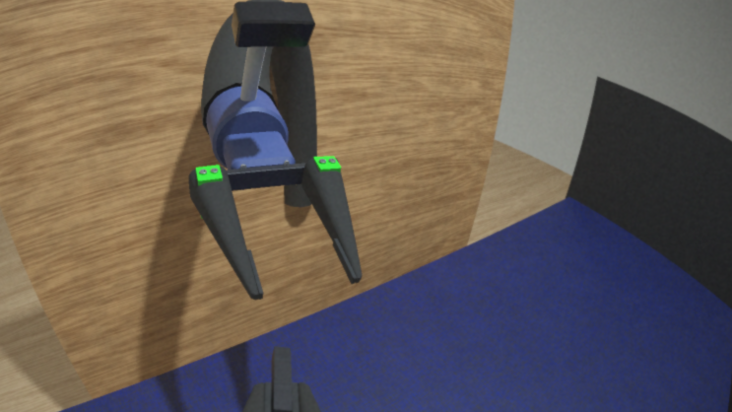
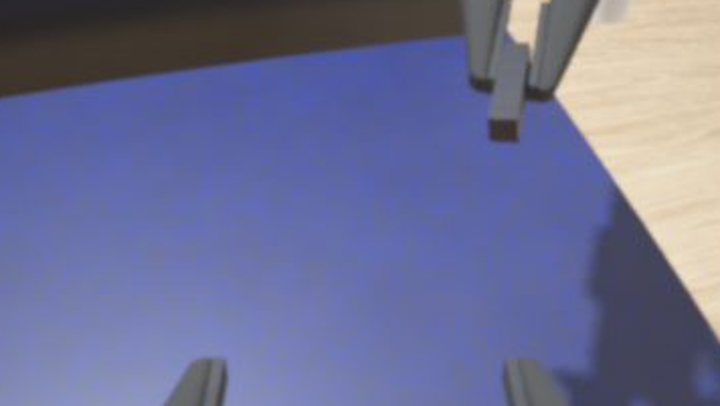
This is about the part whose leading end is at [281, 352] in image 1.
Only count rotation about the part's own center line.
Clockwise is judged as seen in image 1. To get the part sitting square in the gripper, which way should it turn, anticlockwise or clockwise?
Anticlockwise

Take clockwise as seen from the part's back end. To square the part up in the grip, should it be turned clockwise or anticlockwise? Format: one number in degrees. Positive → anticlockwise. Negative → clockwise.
10

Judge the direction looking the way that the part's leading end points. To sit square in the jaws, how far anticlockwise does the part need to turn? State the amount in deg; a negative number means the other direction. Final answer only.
10

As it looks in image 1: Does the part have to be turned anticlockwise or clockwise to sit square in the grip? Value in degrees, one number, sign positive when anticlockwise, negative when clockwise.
10
